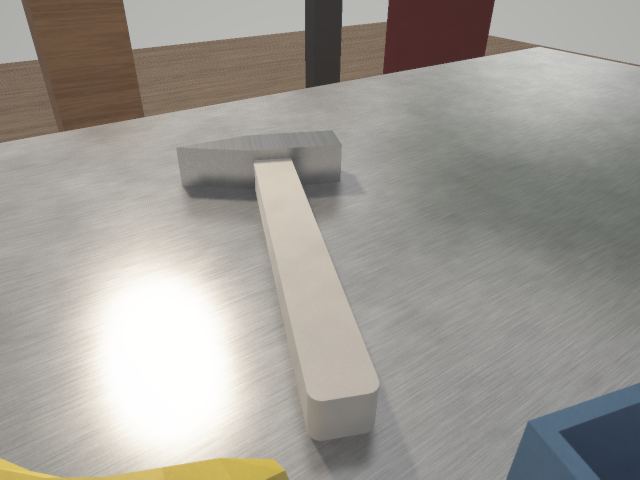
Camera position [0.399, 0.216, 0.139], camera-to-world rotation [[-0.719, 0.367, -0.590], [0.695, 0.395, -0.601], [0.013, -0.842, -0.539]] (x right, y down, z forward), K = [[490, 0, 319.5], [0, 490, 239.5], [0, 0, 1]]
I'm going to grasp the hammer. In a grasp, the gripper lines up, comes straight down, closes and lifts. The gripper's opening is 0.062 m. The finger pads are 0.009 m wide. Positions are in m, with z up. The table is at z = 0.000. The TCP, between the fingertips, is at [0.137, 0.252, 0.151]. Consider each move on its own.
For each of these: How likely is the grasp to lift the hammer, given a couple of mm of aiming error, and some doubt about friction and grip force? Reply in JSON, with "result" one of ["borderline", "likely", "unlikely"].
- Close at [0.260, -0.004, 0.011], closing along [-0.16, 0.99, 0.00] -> {"result": "unlikely"}
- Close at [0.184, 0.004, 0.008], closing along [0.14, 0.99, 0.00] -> {"result": "borderline"}
